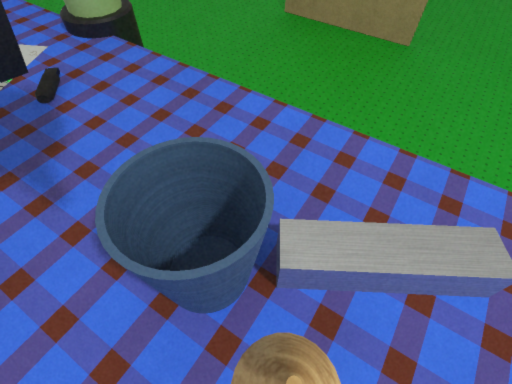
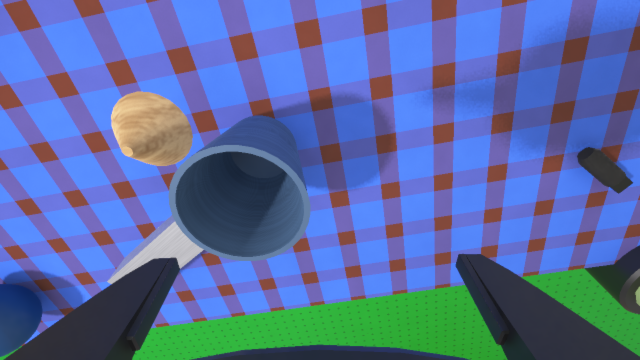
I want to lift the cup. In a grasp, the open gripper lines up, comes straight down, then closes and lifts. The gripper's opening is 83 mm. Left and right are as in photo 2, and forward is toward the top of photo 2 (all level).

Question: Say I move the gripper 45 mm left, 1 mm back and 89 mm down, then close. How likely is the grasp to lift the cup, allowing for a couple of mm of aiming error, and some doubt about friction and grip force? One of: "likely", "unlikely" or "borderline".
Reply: unlikely
